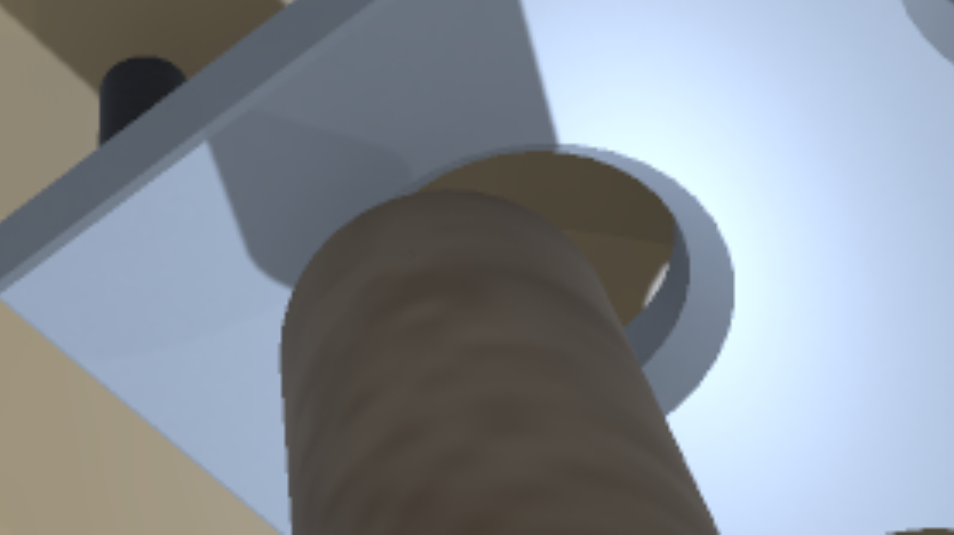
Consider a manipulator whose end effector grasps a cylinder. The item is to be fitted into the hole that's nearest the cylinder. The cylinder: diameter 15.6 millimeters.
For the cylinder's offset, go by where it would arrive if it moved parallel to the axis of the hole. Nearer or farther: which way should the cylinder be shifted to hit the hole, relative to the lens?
Farther
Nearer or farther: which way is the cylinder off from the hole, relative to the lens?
Nearer
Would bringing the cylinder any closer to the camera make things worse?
Yes
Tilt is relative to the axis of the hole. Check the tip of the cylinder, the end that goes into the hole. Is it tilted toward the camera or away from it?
Away from it
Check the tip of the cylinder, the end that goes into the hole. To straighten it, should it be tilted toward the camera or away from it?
Toward the camera
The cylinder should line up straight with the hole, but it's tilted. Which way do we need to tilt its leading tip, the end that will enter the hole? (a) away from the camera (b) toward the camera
b
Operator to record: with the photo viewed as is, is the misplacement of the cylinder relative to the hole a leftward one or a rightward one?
Leftward
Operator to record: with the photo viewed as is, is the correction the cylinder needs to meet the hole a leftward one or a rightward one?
Rightward
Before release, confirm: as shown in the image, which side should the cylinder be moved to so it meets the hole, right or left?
Right
